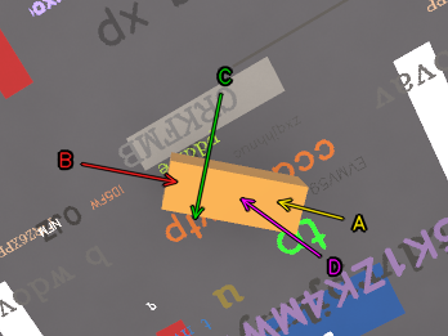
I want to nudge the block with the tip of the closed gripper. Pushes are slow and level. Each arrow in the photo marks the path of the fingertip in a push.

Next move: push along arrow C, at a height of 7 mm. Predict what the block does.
It slides, and turns counterclockwise by about 50° (seen from above).
